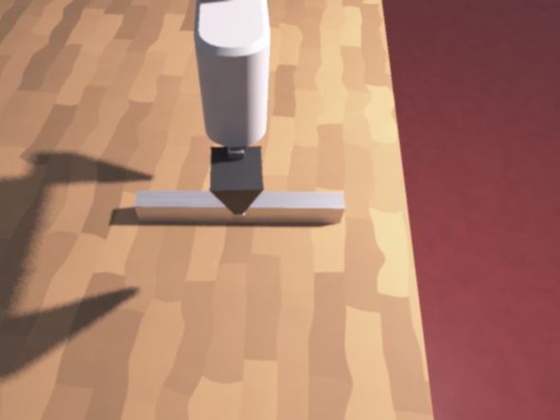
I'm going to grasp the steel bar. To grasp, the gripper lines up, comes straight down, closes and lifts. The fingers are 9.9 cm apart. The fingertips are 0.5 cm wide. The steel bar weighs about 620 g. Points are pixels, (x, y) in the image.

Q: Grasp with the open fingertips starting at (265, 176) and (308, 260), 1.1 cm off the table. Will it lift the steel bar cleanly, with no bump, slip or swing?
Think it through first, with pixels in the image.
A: Way in: clear.
The fingers overlap it by 1.2 cm from their tips.
Width at the pads: 2.2 cm
Once gripped, the pads press on it about 25° from head-on.
Weight: about 620 g
Center of mass: (240, 207), 3.8 cm horizontally from the middle of where it's gripped
That's more twist than the pads can resist.
Answer: No
